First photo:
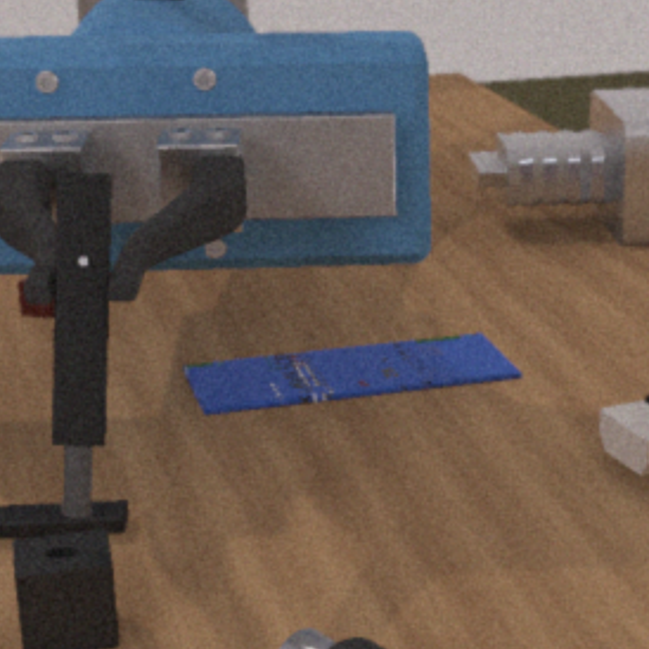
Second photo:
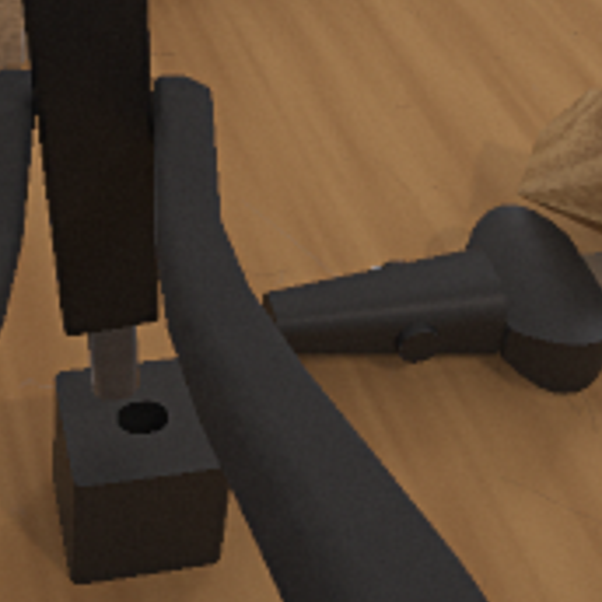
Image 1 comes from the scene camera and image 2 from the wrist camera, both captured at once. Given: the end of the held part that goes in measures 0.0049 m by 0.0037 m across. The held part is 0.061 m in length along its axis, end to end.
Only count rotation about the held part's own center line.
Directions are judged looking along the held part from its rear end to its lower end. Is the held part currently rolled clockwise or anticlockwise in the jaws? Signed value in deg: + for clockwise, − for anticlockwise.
-10
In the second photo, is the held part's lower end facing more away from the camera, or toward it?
away
